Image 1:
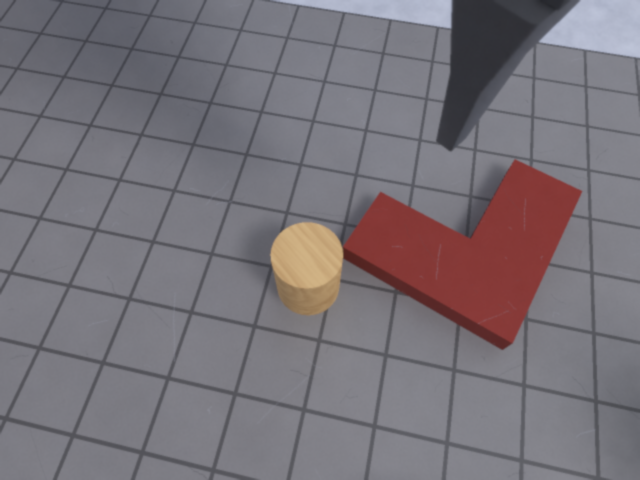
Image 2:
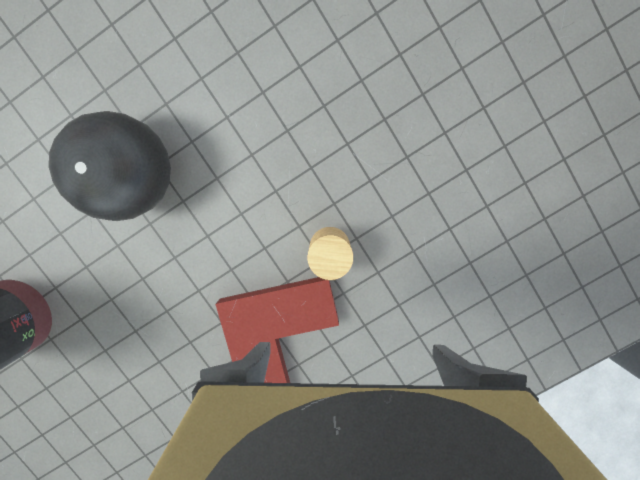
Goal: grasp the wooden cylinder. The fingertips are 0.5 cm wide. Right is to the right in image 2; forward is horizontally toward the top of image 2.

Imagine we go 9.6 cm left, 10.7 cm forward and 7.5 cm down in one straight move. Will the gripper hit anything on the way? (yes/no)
yes
